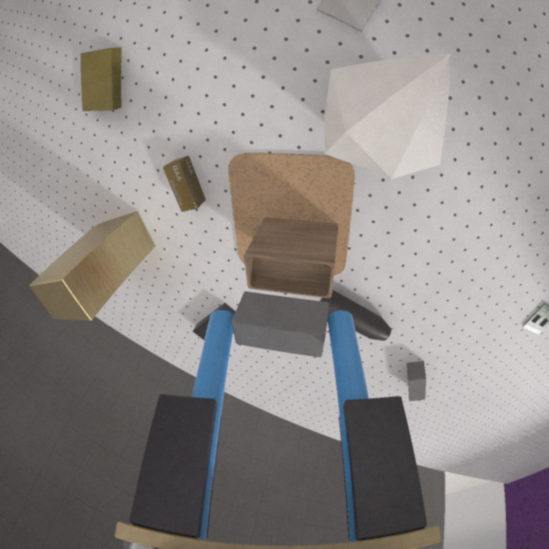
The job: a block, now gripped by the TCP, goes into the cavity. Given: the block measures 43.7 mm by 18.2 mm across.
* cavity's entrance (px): (288, 276)
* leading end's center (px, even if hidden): (285, 308)
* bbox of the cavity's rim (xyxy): [246, 256, 331, 296]
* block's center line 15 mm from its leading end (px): (280, 330)
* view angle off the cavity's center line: 40°
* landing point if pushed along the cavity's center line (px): (294, 279)
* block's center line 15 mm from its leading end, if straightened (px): (279, 329)
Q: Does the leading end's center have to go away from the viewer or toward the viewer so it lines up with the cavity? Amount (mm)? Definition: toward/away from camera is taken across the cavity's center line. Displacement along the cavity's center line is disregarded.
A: 0 mm
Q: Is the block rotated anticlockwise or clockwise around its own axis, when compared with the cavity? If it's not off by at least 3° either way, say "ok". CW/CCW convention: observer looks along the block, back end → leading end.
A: ok
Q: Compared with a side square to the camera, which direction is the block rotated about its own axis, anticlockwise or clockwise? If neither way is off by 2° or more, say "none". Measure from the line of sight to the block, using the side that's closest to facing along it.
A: anticlockwise
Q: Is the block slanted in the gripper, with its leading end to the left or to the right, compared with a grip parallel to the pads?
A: right
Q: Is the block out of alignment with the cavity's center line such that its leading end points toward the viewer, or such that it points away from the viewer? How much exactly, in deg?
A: 1° toward
